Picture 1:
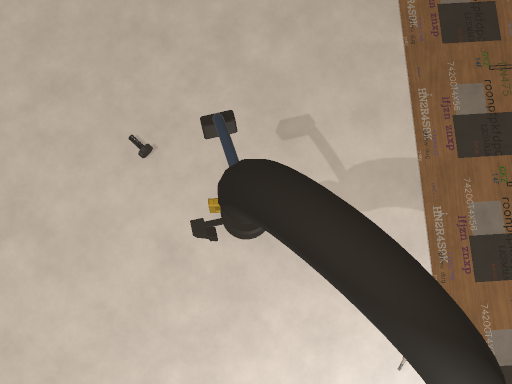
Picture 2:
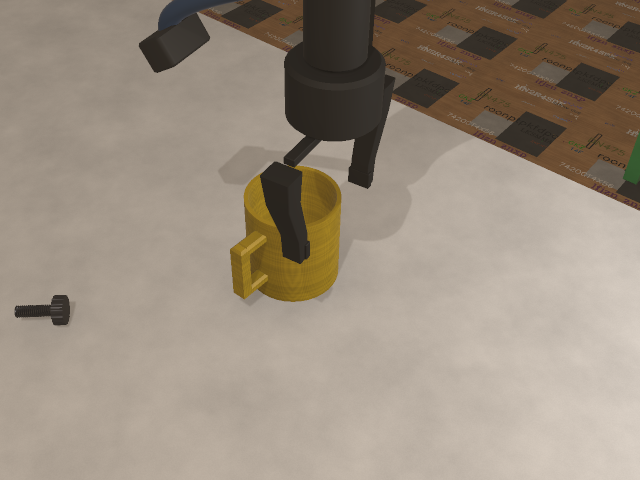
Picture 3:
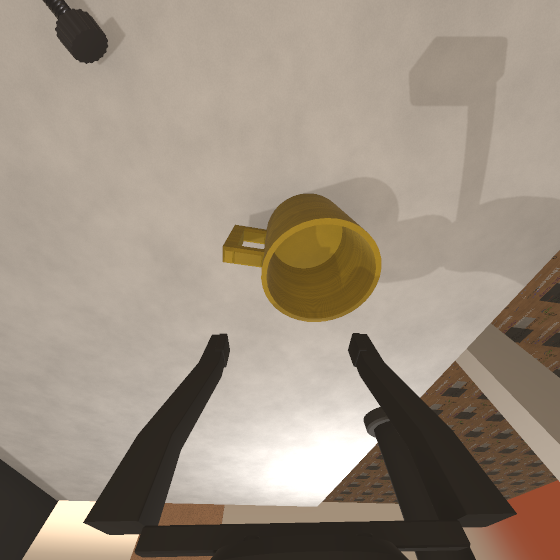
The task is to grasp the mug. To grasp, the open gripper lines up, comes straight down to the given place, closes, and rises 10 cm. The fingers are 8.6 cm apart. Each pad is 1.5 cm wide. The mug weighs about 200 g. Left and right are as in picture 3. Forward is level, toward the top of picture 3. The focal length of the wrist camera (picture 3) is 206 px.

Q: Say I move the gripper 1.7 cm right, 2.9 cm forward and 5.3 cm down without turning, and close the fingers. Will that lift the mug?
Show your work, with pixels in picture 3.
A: Open fingertips: [257, 269] and [356, 270]
Their height above the table: 4.2 cm
Way in: clear.
The fingers overlap it by 4.0 cm from their tips.
Width at the pads: 7.5 cm
Once gripped, the pads press on it about 20° from head-on.
Weight: about 200 g
Center of mass: [303, 248], 1.8 cm horizontally from the middle of where it's gripped
The pads can hold that.
Answer: Yes.

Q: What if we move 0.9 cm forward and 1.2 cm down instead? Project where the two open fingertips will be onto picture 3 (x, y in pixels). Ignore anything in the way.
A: [230, 319] and [346, 319]

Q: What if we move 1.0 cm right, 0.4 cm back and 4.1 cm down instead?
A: [249, 309] and [346, 309]

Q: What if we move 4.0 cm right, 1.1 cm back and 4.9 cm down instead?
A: [283, 309] and [374, 309]

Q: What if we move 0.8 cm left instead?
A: [217, 342] and [337, 341]
